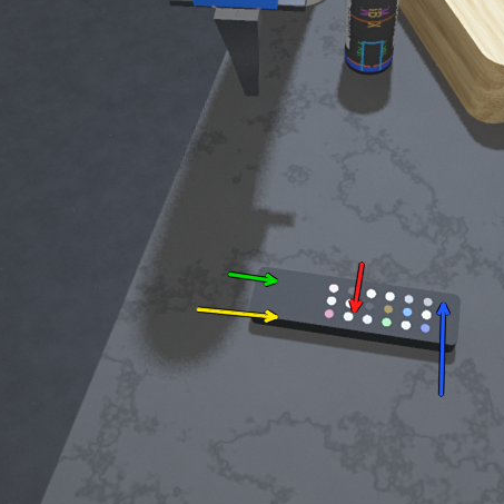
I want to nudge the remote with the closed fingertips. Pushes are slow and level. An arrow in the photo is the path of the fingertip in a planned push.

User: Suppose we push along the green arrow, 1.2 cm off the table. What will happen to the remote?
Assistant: It slides along with almost no turn.
